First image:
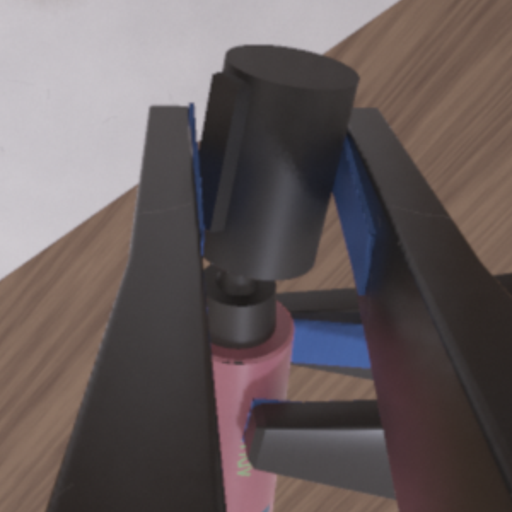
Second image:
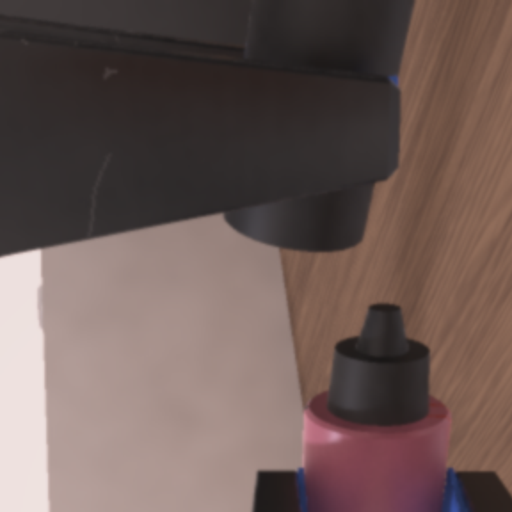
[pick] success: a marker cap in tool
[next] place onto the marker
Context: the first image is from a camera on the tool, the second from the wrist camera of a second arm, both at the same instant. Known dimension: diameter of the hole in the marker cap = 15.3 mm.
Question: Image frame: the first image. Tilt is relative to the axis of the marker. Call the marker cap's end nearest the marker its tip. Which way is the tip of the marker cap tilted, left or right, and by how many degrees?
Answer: Left, 6 degrees
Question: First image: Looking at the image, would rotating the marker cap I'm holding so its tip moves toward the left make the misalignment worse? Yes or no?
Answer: Yes
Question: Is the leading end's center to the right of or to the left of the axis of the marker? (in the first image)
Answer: Right
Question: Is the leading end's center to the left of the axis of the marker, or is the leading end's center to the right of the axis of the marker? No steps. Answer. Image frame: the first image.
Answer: Right
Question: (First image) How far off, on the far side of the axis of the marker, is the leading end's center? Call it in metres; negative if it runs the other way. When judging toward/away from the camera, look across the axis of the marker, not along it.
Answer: -0.0128
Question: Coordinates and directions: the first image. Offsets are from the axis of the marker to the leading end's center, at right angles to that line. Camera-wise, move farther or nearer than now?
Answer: Farther
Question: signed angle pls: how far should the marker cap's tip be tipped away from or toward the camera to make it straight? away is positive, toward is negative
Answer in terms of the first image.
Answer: +9°
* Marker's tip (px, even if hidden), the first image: [239, 254]
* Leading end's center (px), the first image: [252, 249]
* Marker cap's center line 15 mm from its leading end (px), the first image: [271, 159]
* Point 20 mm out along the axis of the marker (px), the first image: [247, 153]
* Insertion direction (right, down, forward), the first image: [0.00, 0.85, 0.53]
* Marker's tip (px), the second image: [384, 307]
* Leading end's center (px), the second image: [293, 225]
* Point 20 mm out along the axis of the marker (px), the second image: [395, 153]
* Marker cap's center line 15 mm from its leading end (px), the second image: [313, 108]
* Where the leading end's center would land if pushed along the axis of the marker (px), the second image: [290, 306]
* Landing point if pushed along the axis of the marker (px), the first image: [247, 304]
